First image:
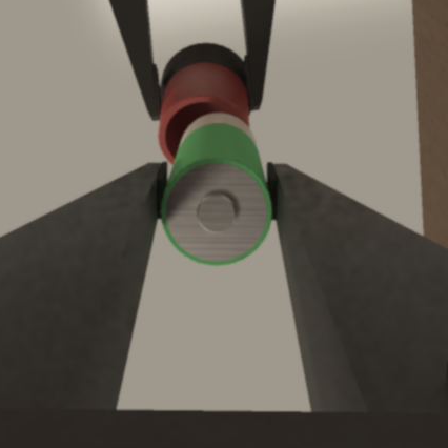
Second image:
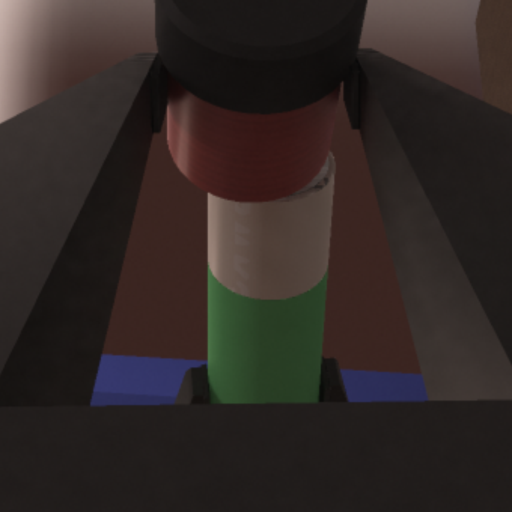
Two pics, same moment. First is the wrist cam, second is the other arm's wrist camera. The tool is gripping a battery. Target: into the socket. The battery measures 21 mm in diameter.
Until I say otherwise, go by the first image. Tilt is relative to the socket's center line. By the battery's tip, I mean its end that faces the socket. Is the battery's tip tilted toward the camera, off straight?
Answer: No.

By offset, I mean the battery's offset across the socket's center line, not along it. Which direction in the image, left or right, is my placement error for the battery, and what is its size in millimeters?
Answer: Right, 4 mm
